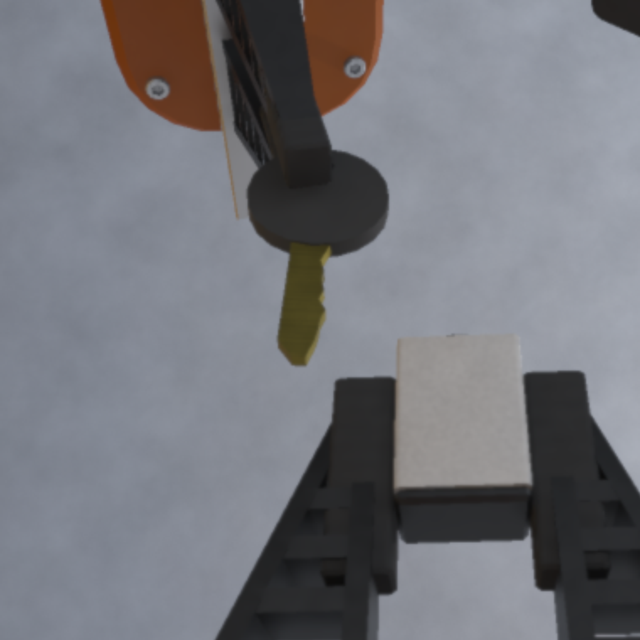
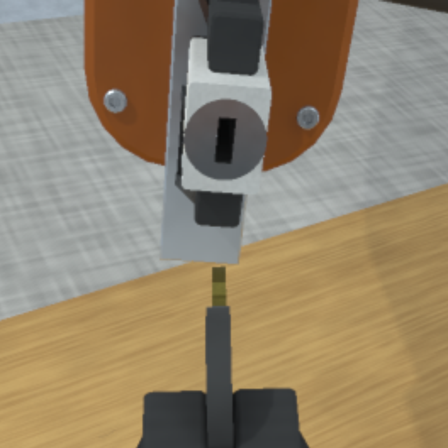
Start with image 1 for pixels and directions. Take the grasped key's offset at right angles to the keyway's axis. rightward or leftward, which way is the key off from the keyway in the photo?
leftward

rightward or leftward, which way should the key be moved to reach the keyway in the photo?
rightward

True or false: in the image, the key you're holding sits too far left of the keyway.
True
